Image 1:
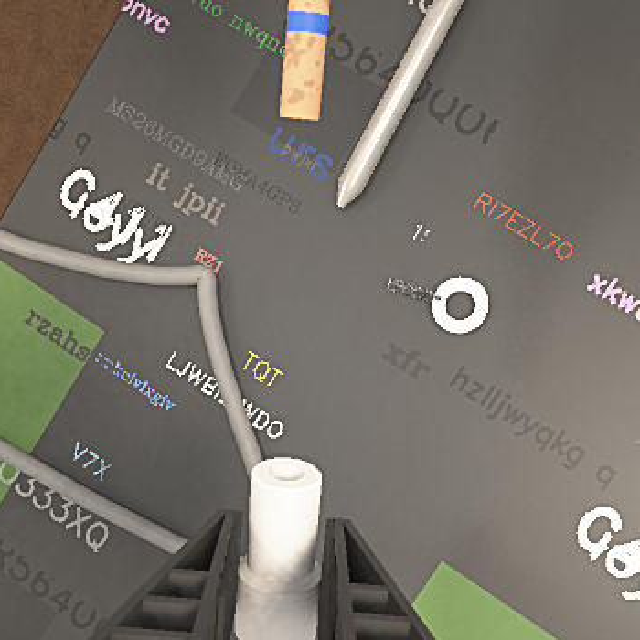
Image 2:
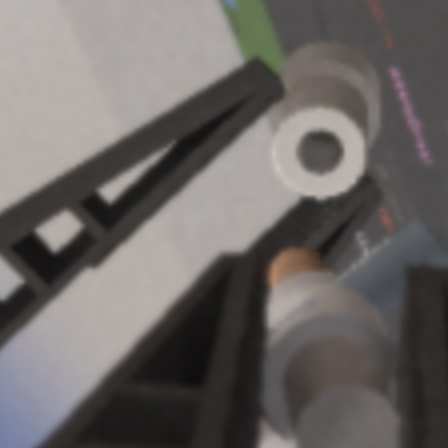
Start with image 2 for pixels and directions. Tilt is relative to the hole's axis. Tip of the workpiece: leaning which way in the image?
Left

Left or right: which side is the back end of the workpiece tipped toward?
Right

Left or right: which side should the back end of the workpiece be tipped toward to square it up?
Left

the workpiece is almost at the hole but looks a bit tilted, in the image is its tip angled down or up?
its tip is angled down.

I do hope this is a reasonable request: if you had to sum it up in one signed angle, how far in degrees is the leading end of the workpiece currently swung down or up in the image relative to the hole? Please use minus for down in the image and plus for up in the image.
-4°

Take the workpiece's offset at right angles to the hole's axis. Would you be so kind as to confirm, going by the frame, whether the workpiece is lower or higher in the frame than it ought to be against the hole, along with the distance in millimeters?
Higher, 2.1 mm

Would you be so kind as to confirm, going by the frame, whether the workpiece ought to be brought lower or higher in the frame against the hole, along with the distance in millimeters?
Lower, 2.1 mm
